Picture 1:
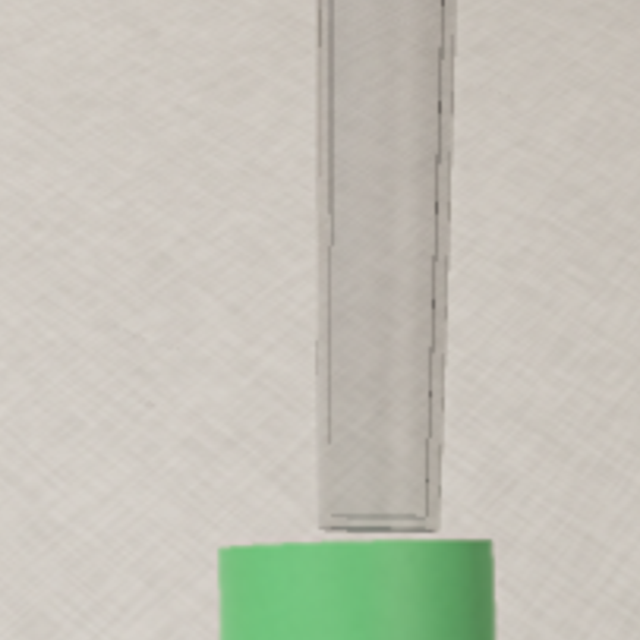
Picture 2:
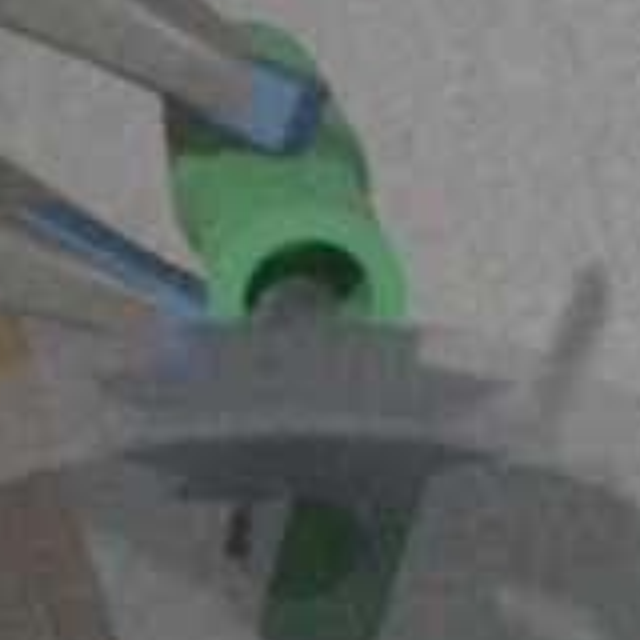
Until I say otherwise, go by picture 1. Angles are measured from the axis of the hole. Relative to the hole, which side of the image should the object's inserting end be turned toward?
Right

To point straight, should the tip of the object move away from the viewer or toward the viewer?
toward

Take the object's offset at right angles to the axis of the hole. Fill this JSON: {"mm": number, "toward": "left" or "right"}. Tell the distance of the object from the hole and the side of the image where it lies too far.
{"mm": 1.5, "toward": "right"}

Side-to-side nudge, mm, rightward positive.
-1.5 mm
